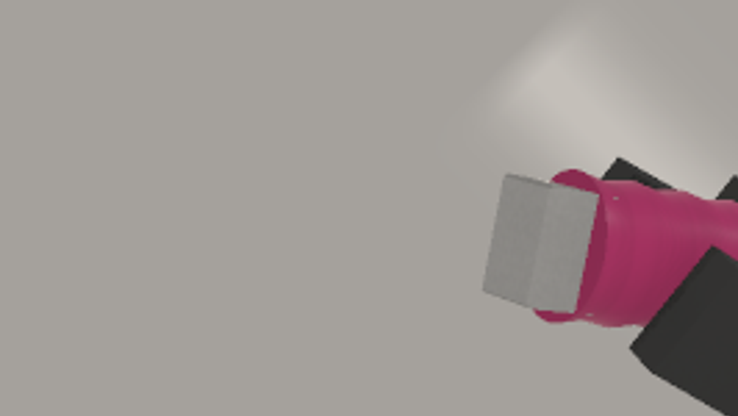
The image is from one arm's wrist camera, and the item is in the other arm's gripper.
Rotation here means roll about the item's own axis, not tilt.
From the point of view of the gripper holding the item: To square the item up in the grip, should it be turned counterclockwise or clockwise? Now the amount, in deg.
22° counterclockwise

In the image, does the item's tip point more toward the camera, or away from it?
Toward
